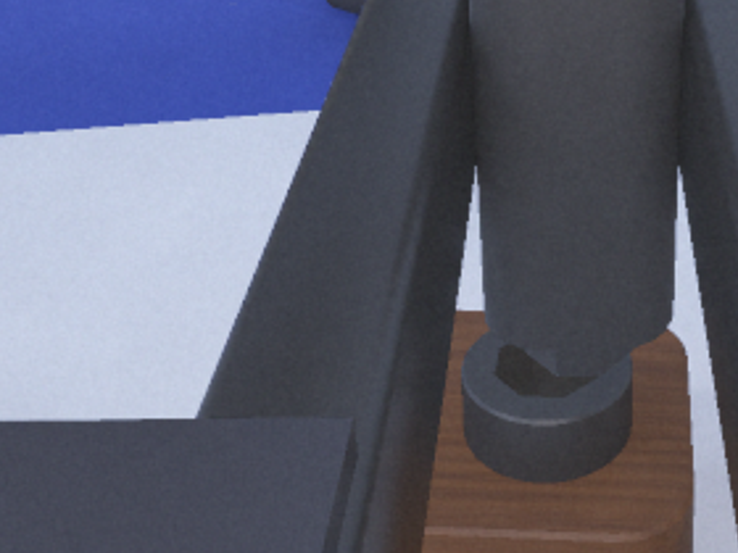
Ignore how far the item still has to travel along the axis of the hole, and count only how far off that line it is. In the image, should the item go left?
Yes

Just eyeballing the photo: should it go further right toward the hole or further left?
It should go further left.

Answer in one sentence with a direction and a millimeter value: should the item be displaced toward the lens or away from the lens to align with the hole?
It should be displaced 9.4 mm away from the lens.

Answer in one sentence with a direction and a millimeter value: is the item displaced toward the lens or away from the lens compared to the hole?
It is displaced 9.4 mm toward the lens.

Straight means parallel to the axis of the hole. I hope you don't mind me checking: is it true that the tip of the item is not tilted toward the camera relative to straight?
Yes

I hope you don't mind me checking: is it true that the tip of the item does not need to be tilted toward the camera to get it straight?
No
